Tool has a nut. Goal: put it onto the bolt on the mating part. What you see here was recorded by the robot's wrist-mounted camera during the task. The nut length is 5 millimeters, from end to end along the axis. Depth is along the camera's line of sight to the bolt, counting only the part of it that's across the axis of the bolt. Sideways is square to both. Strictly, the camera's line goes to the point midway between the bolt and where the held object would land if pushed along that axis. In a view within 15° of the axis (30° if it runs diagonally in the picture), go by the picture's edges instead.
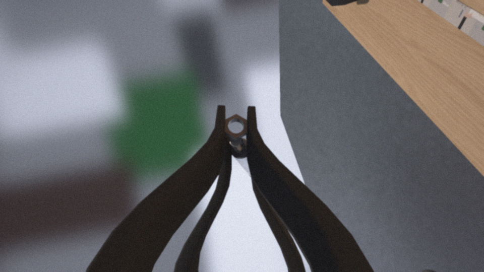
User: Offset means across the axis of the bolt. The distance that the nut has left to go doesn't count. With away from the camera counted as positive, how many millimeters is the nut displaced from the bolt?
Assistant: 4 mm
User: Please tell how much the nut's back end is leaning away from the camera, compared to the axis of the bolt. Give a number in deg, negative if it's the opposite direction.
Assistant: -4.2
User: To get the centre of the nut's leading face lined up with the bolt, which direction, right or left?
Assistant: Left
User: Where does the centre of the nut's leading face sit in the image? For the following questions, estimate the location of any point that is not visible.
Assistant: (235,129)
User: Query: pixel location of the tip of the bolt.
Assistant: (235,140)
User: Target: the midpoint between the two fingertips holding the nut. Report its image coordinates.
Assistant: (236,119)
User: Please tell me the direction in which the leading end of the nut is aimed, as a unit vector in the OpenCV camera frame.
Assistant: [-0.03, 0.25, 0.97]
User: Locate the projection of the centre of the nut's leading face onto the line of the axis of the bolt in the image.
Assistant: (235,139)
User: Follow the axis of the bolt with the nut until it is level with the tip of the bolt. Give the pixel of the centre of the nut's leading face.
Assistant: (236,129)
